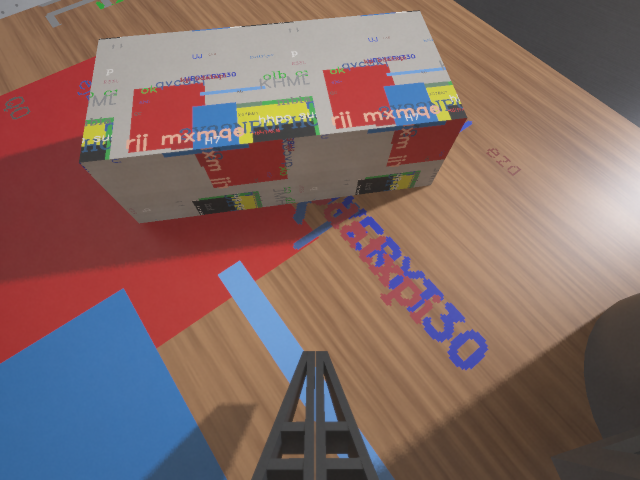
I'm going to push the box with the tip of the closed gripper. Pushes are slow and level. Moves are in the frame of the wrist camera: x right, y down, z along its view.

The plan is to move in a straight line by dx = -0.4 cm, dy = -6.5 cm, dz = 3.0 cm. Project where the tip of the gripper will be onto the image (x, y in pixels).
(304, 142)

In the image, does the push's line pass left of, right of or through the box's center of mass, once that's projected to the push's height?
Right of it

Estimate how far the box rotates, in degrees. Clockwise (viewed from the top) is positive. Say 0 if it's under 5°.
-8

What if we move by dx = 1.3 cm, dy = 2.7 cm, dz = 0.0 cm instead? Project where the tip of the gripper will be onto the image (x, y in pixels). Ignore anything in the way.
(364, 459)

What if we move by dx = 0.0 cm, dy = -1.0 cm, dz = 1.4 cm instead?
(315, 309)
